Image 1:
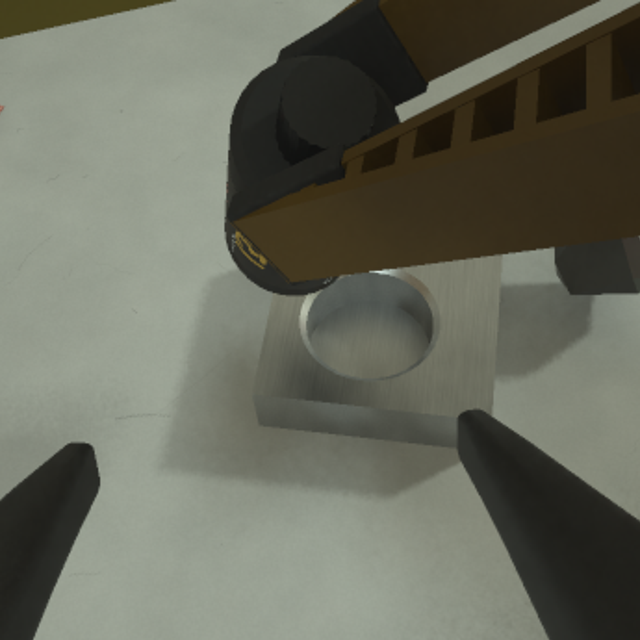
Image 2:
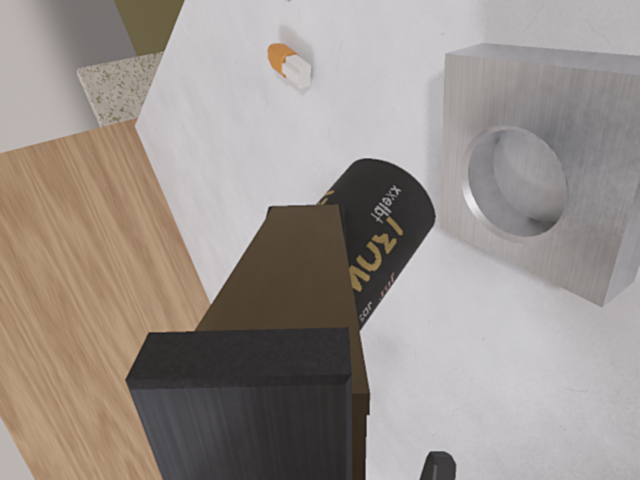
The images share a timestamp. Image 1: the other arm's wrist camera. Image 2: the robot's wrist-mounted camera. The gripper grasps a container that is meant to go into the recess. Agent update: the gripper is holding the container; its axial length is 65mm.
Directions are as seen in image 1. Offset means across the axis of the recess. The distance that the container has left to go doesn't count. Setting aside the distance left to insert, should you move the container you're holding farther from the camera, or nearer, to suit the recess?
Nearer
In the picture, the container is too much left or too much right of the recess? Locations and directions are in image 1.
Too much left
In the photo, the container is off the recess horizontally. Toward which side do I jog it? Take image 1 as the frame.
The right side
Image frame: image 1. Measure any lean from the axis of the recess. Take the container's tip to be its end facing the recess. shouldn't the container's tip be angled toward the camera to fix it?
yes
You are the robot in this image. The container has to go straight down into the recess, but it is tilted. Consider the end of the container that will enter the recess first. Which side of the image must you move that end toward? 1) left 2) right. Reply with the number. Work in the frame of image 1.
2
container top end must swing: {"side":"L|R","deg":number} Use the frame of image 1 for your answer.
{"side":"L","deg":9}
